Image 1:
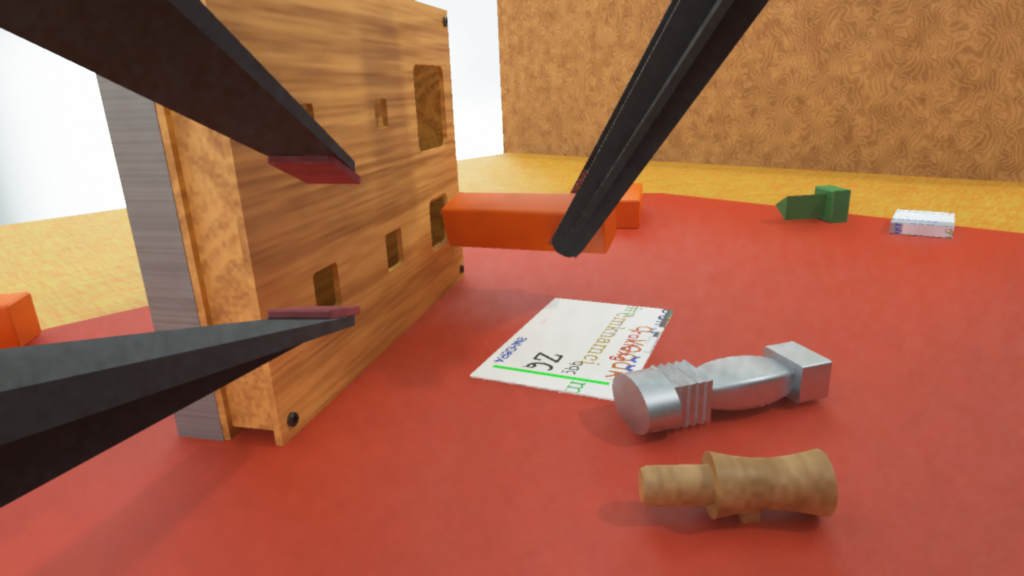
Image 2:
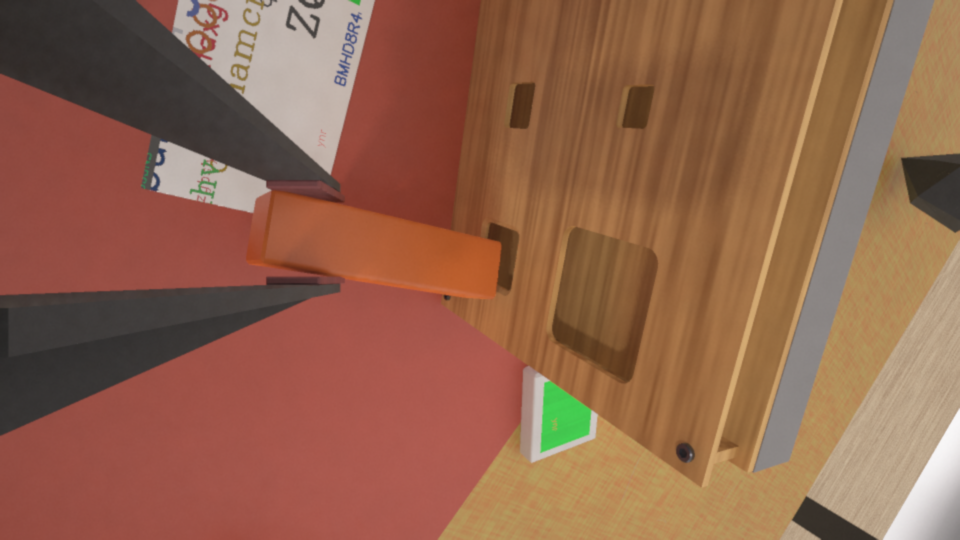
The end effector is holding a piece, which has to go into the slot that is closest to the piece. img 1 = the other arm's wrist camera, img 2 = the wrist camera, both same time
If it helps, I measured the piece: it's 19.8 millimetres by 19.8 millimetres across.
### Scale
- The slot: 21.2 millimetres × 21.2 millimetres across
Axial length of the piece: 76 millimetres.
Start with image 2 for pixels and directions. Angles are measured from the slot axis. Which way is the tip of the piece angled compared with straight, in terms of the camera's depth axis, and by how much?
Away from the camera, 3°
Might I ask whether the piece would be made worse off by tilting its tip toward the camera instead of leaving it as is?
No
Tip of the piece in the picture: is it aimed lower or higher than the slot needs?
lower
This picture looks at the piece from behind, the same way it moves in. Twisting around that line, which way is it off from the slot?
Counterclockwise.
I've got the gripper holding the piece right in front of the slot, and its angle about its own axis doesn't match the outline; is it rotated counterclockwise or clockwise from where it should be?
It's rotated 16° counterclockwise from where it should be.
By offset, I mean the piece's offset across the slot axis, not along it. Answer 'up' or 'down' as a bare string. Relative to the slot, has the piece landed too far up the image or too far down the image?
down
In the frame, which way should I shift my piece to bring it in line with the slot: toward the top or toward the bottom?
top
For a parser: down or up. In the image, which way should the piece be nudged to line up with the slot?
up
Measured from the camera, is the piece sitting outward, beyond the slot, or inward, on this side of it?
Outward
